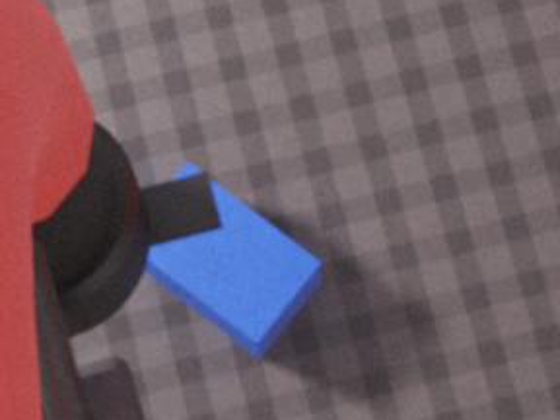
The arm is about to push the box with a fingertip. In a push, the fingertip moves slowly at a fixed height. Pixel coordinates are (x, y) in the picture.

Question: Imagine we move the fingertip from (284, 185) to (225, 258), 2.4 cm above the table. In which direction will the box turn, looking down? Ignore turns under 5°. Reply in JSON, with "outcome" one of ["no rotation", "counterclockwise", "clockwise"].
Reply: {"outcome": "no rotation"}

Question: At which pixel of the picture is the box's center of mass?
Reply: (224, 262)

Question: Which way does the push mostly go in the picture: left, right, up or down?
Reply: down
